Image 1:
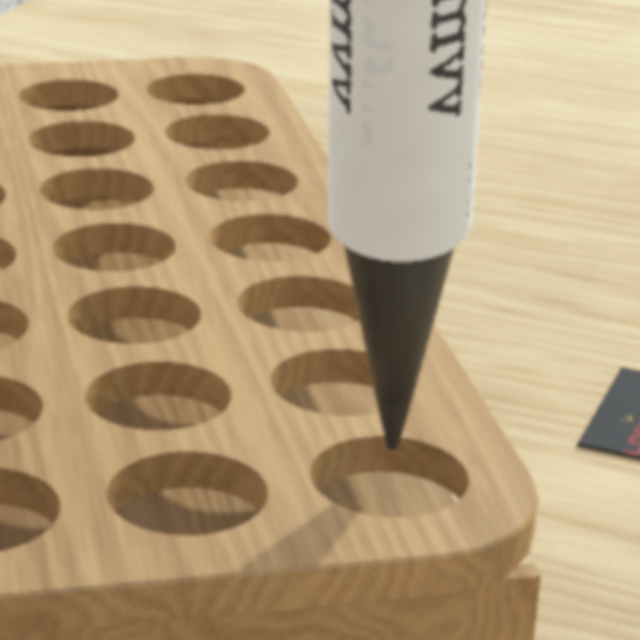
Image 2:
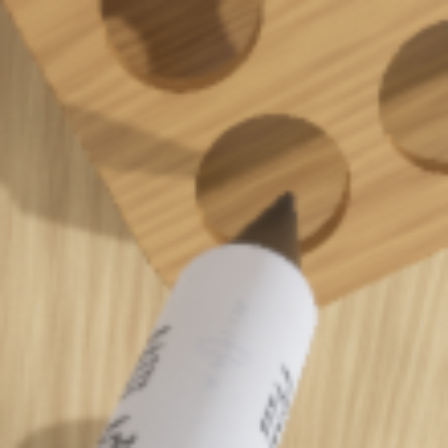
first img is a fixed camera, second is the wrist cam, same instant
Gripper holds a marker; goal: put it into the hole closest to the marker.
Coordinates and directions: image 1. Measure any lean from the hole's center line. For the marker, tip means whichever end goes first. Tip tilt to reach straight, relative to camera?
13° toward the camera.
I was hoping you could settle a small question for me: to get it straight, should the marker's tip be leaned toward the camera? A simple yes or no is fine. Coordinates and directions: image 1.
Yes
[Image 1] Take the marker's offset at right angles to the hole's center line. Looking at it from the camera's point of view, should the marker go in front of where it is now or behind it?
front
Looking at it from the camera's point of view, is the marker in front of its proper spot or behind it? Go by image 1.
behind
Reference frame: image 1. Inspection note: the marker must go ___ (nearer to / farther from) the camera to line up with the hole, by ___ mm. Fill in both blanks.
Nearer to, 1.9 mm
